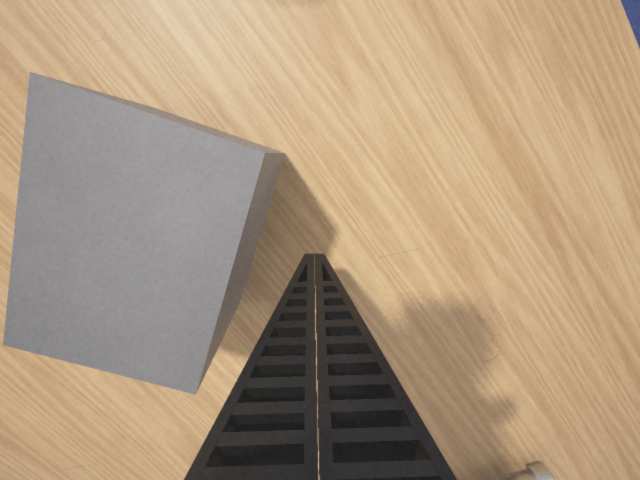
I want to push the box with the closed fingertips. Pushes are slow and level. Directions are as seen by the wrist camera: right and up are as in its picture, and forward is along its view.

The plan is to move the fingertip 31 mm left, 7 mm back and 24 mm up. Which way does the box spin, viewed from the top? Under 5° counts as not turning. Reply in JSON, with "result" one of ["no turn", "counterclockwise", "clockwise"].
{"result": "counterclockwise"}

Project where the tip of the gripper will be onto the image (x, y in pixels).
(221, 201)

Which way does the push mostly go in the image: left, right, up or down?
left

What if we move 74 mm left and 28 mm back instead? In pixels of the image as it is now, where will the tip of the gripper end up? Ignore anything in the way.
(35, 282)

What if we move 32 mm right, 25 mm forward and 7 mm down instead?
(390, 281)

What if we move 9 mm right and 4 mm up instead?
(340, 260)

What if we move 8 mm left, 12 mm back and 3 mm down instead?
(290, 286)
